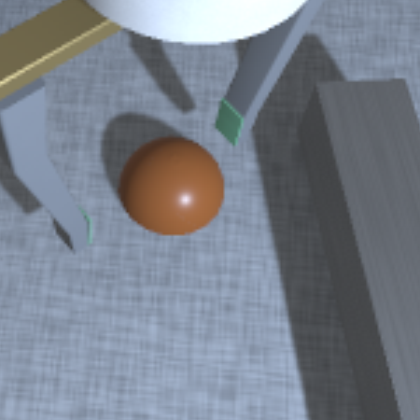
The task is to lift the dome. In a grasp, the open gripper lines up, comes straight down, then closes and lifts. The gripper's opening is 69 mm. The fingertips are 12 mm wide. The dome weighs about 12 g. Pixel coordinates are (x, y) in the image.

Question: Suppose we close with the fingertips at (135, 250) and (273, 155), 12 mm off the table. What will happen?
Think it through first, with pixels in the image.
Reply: Way in: clear.
The fingers overlap it by 5 mm from their tips.
They meet a corner or a slope.
That's too steep for friction to hold.
Answer: It slips out as the fingers close.
